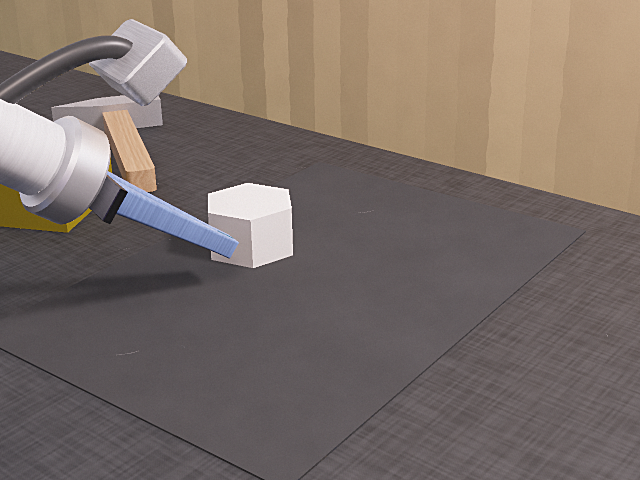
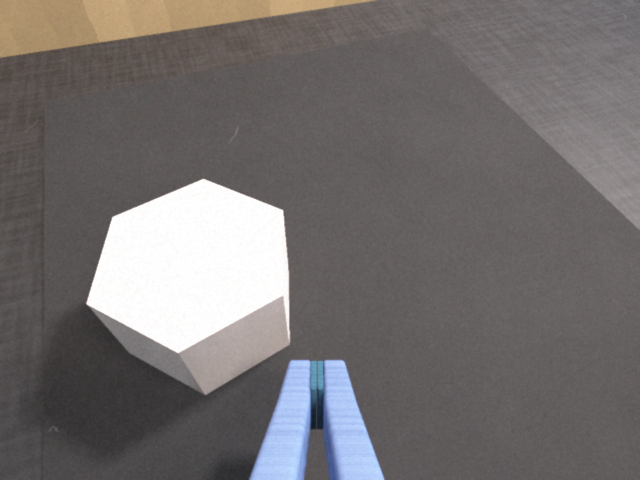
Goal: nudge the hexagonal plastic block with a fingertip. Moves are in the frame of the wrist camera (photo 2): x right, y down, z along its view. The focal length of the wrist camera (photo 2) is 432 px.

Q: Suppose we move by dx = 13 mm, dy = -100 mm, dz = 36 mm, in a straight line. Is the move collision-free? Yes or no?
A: Yes

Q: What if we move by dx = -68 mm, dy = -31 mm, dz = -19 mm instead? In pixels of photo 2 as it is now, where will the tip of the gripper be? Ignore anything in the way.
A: (60, 285)

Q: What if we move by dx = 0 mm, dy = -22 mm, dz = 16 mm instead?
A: (317, 301)
